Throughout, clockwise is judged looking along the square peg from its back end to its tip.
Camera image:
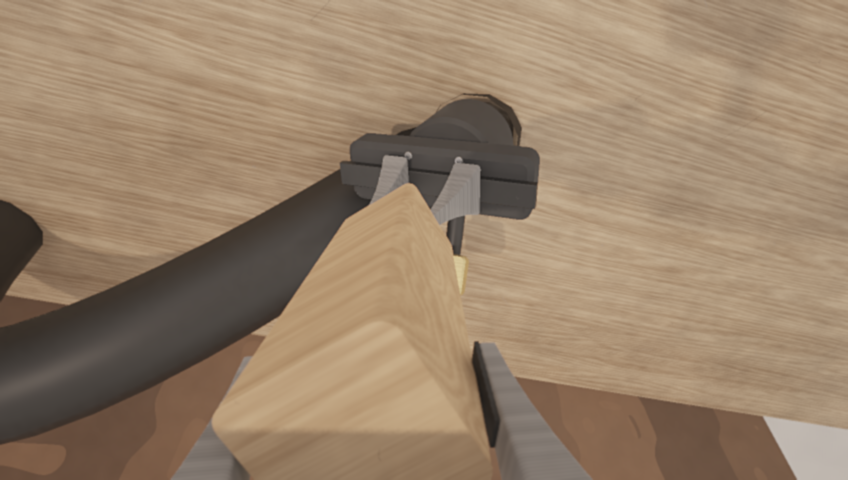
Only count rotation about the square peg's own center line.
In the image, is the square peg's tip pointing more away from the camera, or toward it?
away

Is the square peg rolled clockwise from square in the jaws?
no
